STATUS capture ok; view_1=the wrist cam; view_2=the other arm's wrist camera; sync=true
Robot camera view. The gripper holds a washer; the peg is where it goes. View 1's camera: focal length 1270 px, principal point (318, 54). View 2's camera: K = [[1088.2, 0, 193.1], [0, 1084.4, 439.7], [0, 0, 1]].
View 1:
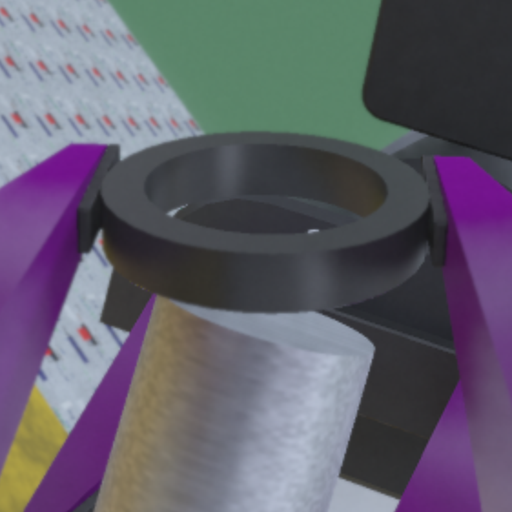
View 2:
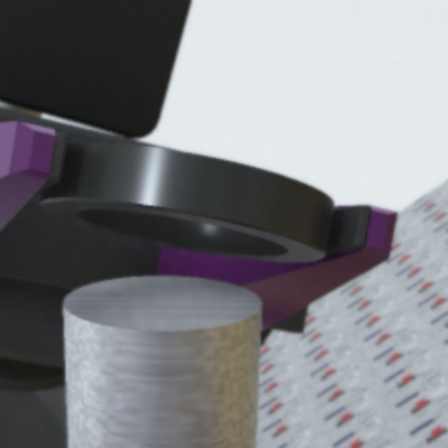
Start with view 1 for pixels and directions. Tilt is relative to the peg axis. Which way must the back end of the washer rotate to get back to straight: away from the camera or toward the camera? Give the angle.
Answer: Away from the camera, 17.2°
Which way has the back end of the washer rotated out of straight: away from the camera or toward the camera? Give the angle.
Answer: Toward the camera, 17.2°
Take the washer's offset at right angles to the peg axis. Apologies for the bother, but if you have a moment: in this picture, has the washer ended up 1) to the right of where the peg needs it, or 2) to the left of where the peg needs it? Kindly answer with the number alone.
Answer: 2
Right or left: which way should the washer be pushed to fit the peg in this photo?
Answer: It should be pushed to the right.
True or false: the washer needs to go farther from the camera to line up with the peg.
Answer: True
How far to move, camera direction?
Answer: 1 mm away from the camera.
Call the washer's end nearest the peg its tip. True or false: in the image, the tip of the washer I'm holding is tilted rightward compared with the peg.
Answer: True
